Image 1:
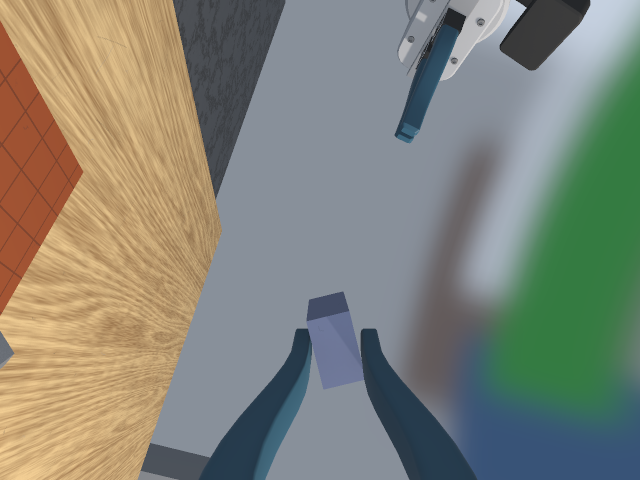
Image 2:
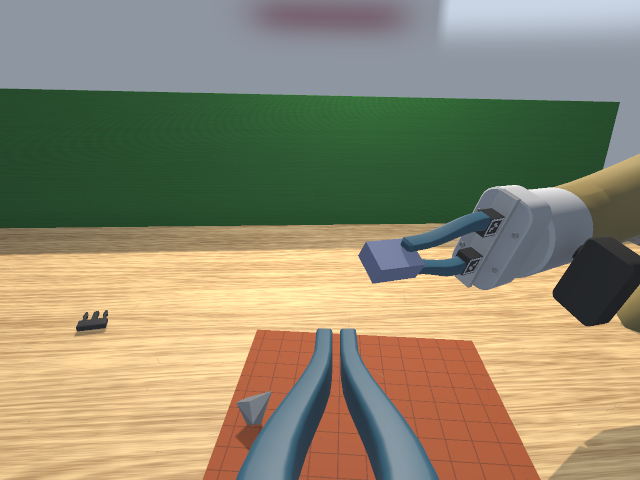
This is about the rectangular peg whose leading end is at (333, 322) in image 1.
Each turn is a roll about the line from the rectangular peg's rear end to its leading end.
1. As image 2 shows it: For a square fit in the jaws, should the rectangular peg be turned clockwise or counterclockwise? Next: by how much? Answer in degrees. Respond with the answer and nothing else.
13° counterclockwise
